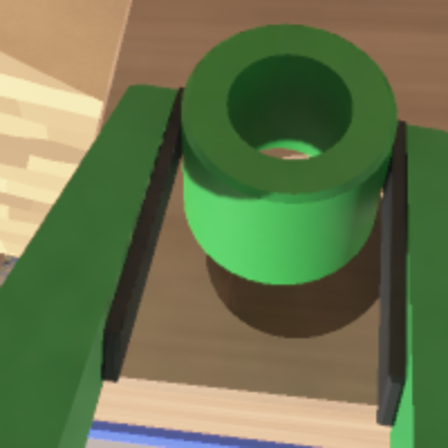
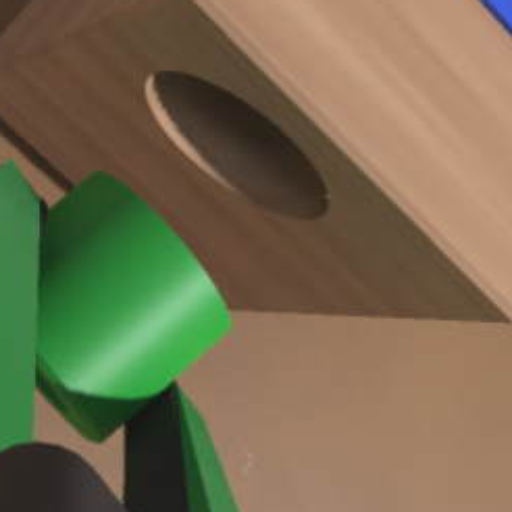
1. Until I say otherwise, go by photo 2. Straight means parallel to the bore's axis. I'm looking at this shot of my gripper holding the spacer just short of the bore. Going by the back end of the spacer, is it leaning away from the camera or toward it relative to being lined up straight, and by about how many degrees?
Away from the camera, 4°

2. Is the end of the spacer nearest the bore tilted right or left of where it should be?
right

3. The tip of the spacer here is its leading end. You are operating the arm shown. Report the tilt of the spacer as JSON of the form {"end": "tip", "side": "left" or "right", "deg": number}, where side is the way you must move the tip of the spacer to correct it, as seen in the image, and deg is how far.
{"end": "tip", "side": "left", "deg": 12}

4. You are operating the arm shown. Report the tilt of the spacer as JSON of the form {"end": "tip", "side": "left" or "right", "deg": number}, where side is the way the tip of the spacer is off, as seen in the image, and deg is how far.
{"end": "tip", "side": "right", "deg": 12}
